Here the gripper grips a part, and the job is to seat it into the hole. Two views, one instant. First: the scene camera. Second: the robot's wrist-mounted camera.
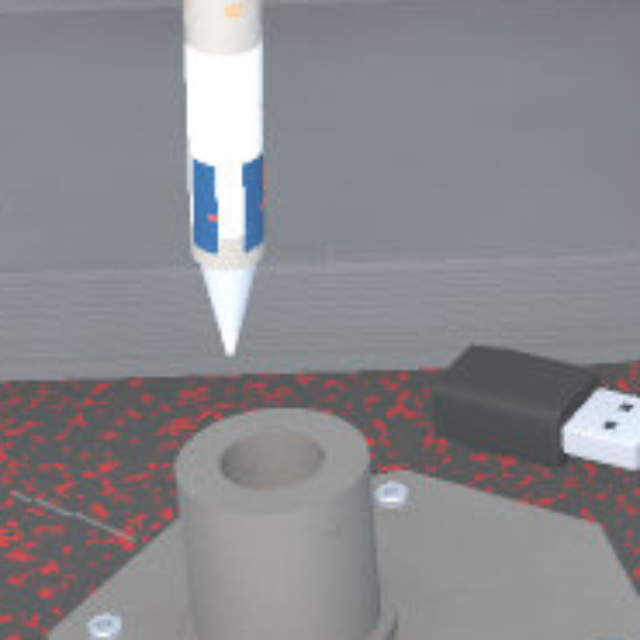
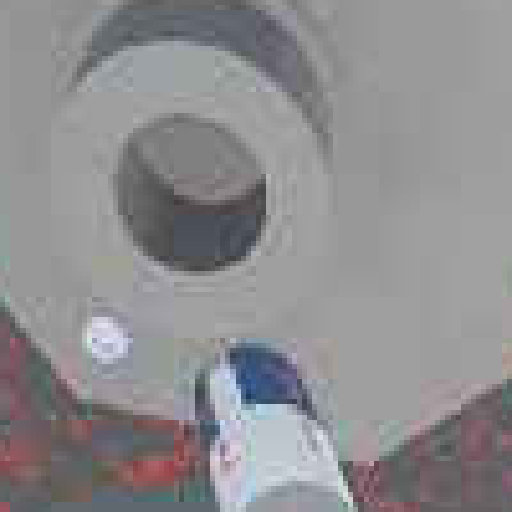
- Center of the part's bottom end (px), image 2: (226, 330)
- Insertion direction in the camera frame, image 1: [0.03, 0.87, 0.49]
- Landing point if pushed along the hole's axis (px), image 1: (244, 485)
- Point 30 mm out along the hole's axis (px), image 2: (170, 302)
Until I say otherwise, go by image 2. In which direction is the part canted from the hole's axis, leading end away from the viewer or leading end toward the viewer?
Away
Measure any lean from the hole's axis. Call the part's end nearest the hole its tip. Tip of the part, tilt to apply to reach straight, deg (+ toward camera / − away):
2.9°
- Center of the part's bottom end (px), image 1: (230, 352)
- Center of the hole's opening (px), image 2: (190, 195)
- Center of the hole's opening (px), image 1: (272, 460)
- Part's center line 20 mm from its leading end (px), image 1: (227, 220)
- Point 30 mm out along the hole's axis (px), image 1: (251, 256)
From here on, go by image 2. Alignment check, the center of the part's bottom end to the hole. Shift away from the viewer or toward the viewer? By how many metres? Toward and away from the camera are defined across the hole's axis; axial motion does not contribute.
0.004 m toward
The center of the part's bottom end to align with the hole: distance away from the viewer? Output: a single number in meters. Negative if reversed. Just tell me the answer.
-0.004
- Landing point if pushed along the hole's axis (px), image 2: (235, 259)
